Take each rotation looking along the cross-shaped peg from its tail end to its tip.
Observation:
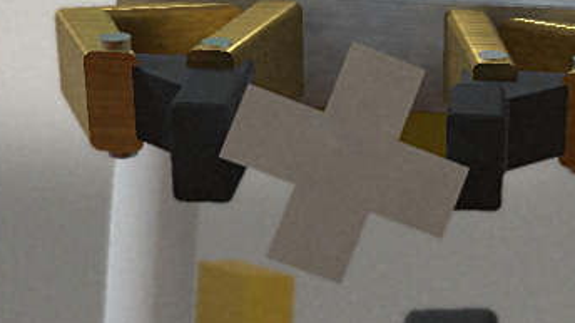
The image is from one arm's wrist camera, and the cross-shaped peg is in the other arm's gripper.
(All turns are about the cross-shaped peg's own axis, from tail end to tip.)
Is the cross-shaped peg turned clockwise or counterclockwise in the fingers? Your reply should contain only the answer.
Counterclockwise
